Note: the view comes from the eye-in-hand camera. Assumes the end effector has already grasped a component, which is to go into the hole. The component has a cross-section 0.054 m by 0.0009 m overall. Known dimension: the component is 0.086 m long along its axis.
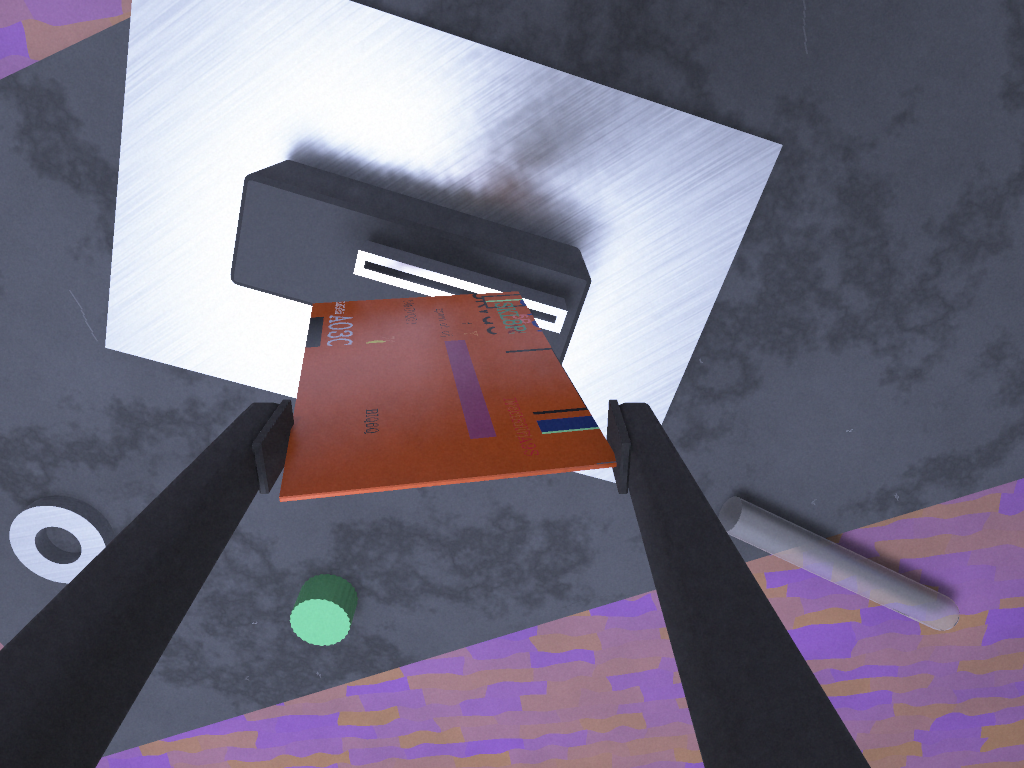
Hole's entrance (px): (461, 292)
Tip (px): (418, 298)
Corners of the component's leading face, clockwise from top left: (318, 302), (513, 291), (513, 294), (318, 306)
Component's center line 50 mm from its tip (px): (435, 381)
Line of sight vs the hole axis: 16.7°
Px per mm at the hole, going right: 3.6
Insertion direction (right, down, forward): [0.00, -0.40, 0.92]
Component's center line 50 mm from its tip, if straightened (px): (387, 370)
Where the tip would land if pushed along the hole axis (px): (422, 287)
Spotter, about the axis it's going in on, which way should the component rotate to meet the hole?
Clockwise
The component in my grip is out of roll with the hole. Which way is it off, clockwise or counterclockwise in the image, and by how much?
Counterclockwise, by 16.8°.
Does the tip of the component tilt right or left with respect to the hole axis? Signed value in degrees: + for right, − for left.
-11.2
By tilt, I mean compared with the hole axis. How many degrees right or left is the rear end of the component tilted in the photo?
11.2° right.
